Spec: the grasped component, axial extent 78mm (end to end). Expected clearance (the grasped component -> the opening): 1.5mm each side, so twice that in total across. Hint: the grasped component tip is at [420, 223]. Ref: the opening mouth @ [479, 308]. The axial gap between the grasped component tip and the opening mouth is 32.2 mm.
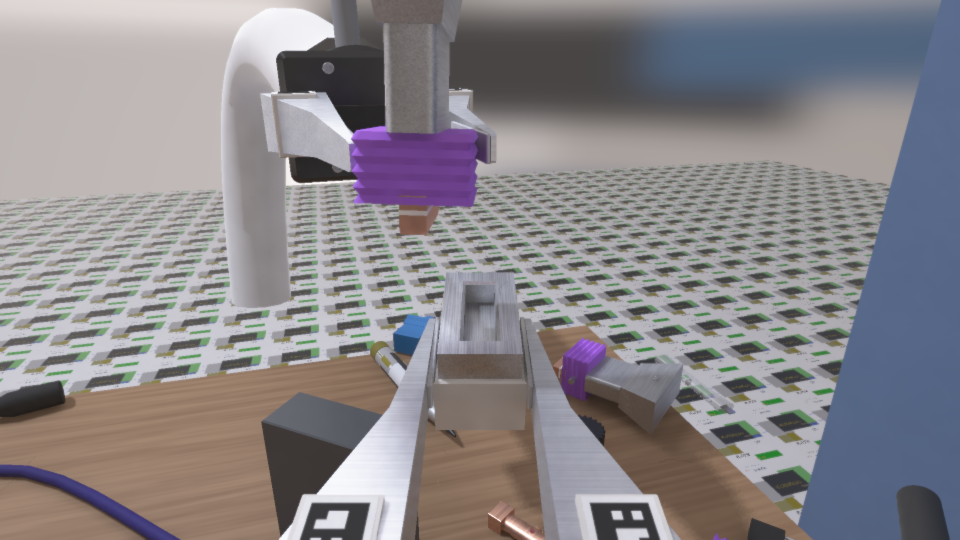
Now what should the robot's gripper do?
Swing the grasped component's tail end 2° left and 12° closer to the camera, pivoting on its leading end. Roll it 2° counterclockwise, as seen from its tail end. Move the grasped component 18 mm right and 2 mm farther from the camera. Then slide it straight in.
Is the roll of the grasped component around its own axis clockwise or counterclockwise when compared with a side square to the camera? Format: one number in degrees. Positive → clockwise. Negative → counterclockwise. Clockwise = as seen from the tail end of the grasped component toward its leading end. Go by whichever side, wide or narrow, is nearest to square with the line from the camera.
8
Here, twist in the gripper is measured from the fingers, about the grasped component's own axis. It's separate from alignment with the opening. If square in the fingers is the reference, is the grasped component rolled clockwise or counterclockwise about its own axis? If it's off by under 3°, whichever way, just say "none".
clockwise
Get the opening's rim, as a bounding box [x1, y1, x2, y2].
[462, 282, 497, 338]
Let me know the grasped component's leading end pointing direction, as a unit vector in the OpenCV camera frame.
[-0.03, 0.96, 0.29]
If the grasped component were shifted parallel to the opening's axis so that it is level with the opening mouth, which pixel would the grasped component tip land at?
[426, 314]
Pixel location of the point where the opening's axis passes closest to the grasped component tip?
[479, 218]
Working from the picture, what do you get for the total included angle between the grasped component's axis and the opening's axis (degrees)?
12
